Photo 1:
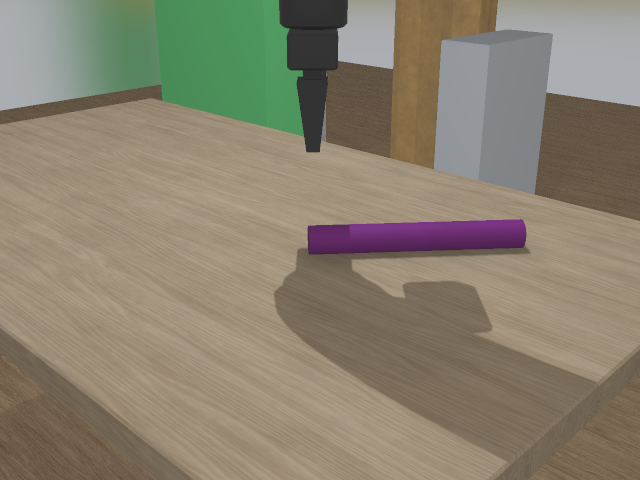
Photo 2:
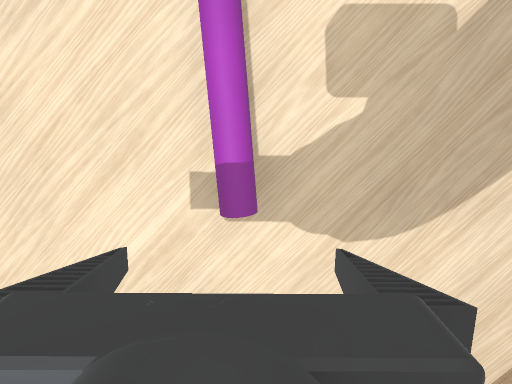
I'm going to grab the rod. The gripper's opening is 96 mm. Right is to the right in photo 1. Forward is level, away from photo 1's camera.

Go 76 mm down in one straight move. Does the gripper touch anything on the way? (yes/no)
no
